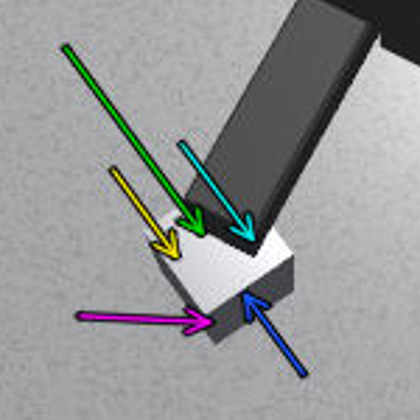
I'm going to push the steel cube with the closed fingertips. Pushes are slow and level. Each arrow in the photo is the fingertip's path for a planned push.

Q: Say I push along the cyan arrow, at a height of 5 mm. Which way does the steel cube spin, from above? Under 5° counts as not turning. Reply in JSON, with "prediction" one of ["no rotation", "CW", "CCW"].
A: {"prediction": "CW"}
